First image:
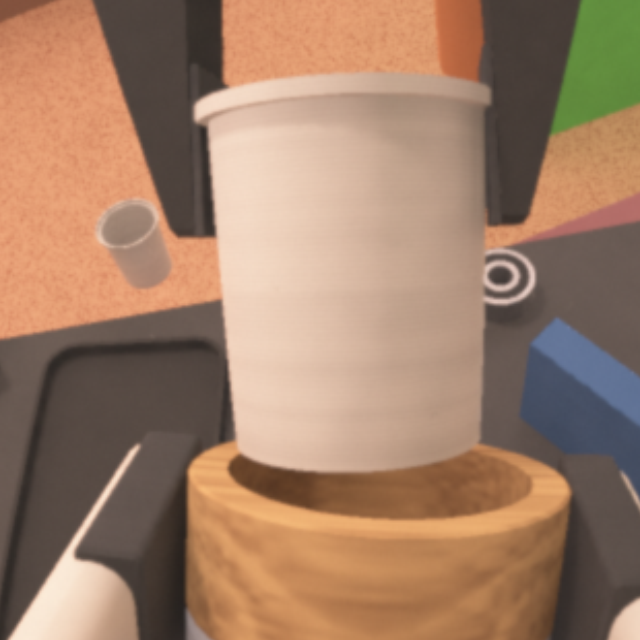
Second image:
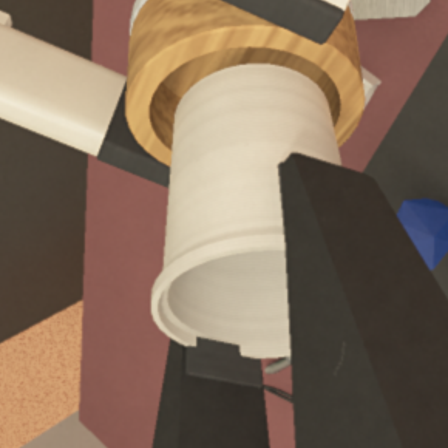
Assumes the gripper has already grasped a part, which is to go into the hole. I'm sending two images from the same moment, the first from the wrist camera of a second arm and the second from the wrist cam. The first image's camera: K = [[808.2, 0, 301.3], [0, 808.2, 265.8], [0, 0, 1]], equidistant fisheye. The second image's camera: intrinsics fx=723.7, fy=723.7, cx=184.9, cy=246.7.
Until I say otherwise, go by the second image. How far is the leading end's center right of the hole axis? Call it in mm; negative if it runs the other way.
1
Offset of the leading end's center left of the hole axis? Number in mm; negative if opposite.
-1
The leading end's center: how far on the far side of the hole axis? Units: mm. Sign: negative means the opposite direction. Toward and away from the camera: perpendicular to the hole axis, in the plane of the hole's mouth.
-3
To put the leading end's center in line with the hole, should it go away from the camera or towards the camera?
Away
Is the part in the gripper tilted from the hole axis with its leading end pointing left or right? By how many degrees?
Left, 1°
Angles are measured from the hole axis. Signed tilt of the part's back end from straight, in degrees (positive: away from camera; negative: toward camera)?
-5°
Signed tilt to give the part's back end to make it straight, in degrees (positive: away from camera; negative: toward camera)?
+5°
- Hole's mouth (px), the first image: x=380, y=471
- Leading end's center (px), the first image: x=358, y=438
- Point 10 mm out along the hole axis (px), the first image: x=385, y=390
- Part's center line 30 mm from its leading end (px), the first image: x=349, y=187
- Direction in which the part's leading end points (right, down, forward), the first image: [0.04, 1.00, 0.02]
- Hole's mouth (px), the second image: x=244, y=115
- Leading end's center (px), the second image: x=251, y=123
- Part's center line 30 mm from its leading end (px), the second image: x=260, y=256
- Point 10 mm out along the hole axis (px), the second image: x=245, y=157
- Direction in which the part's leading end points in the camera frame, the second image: [0.00, -0.83, 0.56]
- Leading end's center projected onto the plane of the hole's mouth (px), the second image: x=250, y=106
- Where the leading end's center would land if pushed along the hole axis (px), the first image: x=356, y=470
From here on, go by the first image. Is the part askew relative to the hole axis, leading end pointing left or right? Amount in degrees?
Right, 5°
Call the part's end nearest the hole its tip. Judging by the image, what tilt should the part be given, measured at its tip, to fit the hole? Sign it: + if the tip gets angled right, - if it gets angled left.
-5°
